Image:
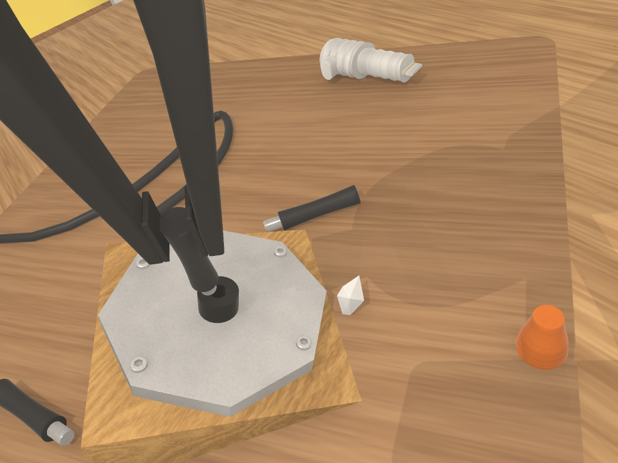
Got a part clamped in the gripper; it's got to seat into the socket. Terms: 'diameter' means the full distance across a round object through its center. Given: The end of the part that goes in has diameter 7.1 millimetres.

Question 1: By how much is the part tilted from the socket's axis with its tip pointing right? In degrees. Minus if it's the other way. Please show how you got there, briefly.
Tip at (208, 288)
50 mm back along its center line: (182, 233)
If it were straight, that would be at (204, 200)
The difference has a component of 22.4 px left
At about 2.83 px/mm, that's 22.4 / 2.83 = 7.9 mm
Its rear end leans asin(7.9 / 50) = 9° that way, so its tip points right
=> 9
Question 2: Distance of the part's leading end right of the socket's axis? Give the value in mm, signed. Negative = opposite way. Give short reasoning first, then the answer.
Tip at (208, 288), socket at (218, 291)
Gap along the axis ≈ 1.5 mm
Pushed straight in, it lands at (208, 290)
Its miss has a component of 9.3 px left
Scale that way ≈ 2.28 px/mm
Offset = 9.3 / 2.28 = 4.1 mm
=> -4.1
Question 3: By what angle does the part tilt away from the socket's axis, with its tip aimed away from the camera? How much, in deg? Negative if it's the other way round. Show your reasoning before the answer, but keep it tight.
Tip at (208, 288)
50 mm back along its center line: (182, 233)
If it were straight, that would be at (204, 200)
The difference has a component of 26.5 px closer to the camera
At about 1.78 px/mm, that's 26.5 / 1.78 = 14.9 mm
Its rear end leans asin(14.9 / 50) = 17° that way, so its tip points farther from the camera
=> 17
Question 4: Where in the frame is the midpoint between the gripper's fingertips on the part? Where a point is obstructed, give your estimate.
(185, 244)
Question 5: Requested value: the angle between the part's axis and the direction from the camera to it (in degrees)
25 deg
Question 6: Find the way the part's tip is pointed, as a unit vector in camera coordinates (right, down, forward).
[0.00, 0.49, 0.87]
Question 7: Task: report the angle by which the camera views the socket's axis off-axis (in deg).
41 deg
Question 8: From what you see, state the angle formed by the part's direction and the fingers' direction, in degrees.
0 deg
